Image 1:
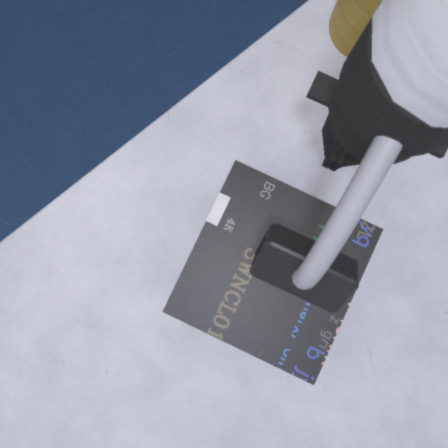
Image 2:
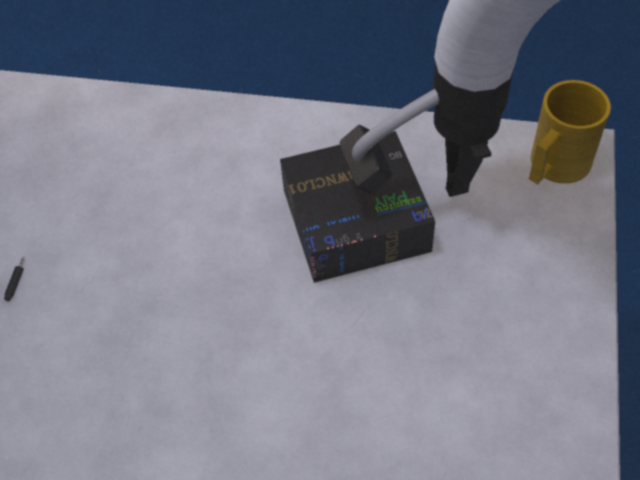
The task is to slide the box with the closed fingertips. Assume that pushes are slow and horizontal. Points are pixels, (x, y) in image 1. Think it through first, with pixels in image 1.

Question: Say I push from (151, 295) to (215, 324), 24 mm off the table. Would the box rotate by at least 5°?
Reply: Center of mass: (269, 269)
Looking along the push, its line passes 60 mm right of the center of mass.
Pushing on the right turns it counterclockwise.
Answer: Yes.
